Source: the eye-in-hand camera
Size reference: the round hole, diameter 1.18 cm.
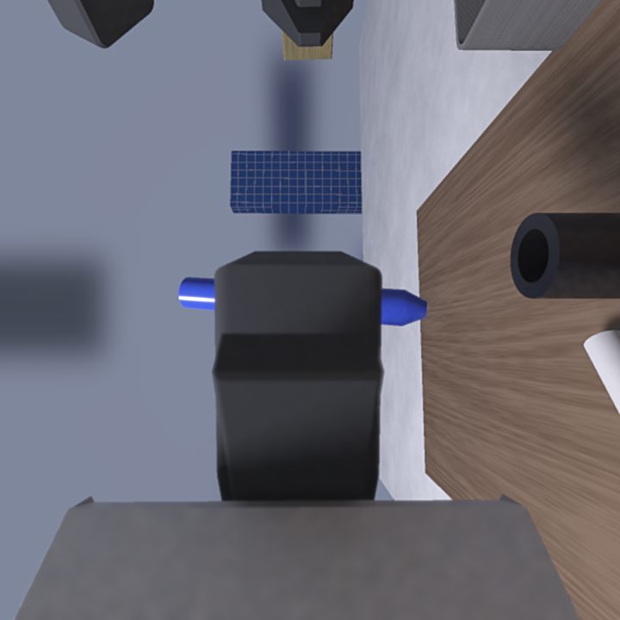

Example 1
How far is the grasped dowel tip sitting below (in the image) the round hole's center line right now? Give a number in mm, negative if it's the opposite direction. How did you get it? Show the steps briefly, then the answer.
Tip at (426, 309), round hole at (532, 256)
Gap along the axis ≈ 16.2 mm
Pushed straight in, it lands at (485, 309)
Its miss has a component of 53.0 px toward the bottom of the picture
Scale that way ≈ 4.06 px/mm
Offset = 53.0 / 4.06 = 13.1 mm
=> 13.1

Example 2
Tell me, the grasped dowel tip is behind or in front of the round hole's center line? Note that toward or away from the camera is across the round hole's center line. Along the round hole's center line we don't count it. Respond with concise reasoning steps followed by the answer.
Tip at (426, 309), round hole at (532, 256)
Gap along the axis ≈ 16.2 mm
Pushed straight in, it lands at (485, 309)
Its miss has a component of 44.9 px away from the viewer
Scale that way ≈ 2.08 px/mm
Offset = 44.9 / 2.08 = 21.6 mm
=> behind

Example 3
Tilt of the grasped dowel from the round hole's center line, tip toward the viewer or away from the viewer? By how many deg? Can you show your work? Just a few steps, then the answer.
If it were straight, the grasped dowel would be seen about 72° from end-on
It's seen about 91° from end-on
Its rear end leans 91 - 72 = 19° away from the viewer, so its tip points toward the viewer
=> toward, 19°

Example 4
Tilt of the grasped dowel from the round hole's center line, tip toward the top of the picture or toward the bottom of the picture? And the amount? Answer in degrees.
down, 3°

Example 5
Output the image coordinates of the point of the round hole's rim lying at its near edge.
(548, 254)

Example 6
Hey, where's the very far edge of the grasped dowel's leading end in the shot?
(427, 309)

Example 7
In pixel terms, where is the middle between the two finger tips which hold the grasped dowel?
(298, 292)

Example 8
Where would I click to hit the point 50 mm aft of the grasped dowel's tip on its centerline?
(259, 297)

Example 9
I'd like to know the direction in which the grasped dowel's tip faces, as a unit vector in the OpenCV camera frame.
[0.95, 0.07, -0.31]

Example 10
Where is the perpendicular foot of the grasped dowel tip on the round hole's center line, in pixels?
(459, 255)
